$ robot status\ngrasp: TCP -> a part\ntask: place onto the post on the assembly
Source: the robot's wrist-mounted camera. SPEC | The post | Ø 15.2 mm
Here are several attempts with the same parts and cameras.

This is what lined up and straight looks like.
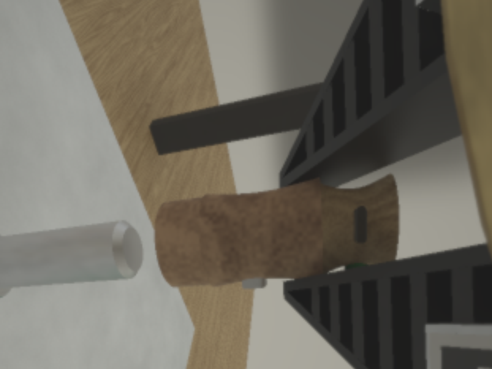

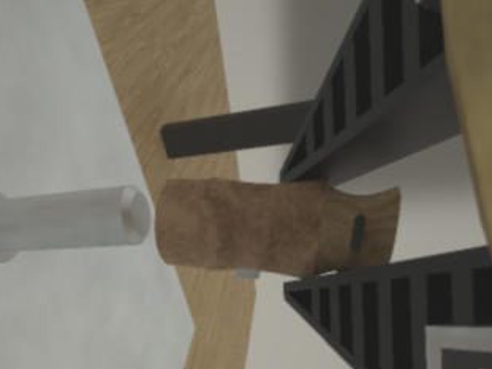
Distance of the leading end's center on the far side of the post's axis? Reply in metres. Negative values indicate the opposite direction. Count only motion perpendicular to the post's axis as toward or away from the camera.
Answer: -0.0008

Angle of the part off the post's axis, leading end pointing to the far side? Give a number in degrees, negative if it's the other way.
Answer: +1.9
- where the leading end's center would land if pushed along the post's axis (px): (141, 225)

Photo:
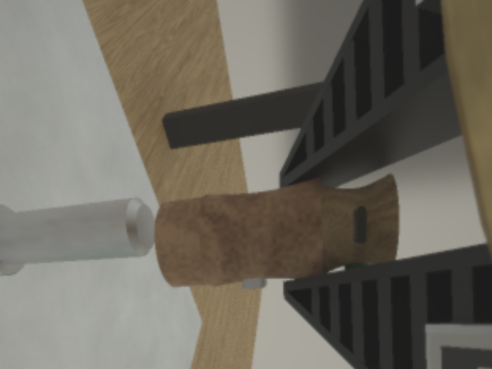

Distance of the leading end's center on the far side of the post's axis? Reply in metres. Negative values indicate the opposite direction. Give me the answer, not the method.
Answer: -0.0022

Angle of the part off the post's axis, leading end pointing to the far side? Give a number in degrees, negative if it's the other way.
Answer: -1.5
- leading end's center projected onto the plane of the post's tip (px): (145, 247)

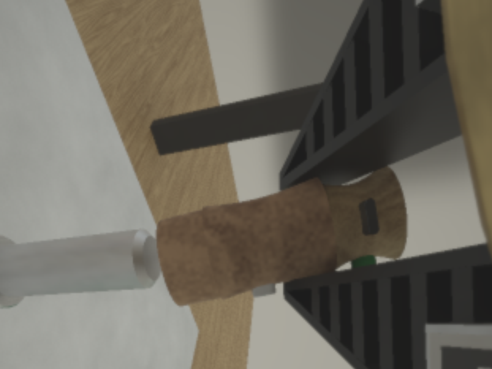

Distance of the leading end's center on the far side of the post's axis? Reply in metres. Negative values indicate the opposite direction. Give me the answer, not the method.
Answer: -0.0035

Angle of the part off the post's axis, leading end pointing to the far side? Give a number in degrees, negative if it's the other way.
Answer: -8.0
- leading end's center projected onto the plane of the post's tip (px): (147, 266)

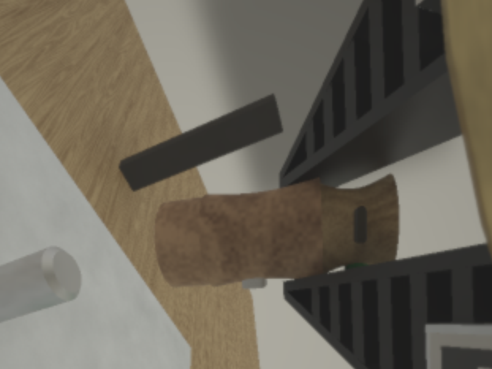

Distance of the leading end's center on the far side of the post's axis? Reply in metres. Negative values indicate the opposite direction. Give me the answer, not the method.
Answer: +0.0032
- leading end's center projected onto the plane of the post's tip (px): (77, 276)
